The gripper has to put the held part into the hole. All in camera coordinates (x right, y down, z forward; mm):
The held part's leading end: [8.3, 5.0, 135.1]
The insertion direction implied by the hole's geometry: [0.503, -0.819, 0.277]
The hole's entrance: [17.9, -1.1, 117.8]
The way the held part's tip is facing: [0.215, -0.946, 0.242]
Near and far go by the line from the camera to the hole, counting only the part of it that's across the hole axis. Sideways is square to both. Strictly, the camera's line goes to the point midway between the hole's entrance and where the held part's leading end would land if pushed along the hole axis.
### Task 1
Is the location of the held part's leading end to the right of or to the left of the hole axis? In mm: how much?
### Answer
left, 6.9 mm

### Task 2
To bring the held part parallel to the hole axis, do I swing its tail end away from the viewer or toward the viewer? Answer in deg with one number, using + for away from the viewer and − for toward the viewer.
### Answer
-3

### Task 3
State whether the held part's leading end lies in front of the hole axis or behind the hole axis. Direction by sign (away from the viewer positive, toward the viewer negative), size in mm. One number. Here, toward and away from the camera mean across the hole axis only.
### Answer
18.8

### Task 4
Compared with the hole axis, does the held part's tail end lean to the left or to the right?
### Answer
right
